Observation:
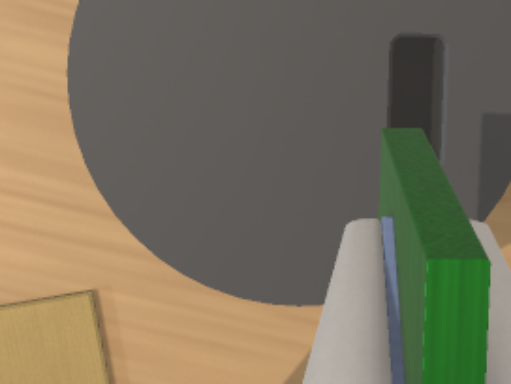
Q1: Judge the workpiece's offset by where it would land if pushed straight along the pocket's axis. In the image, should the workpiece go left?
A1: No
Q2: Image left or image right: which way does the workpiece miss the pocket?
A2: Image left
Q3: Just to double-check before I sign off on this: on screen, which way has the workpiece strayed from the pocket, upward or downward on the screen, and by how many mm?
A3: Downward, 8.8 mm
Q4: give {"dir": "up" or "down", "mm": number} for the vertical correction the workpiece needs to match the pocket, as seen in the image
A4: {"dir": "up", "mm": 8.8}
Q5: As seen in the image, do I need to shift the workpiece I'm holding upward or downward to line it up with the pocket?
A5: upward
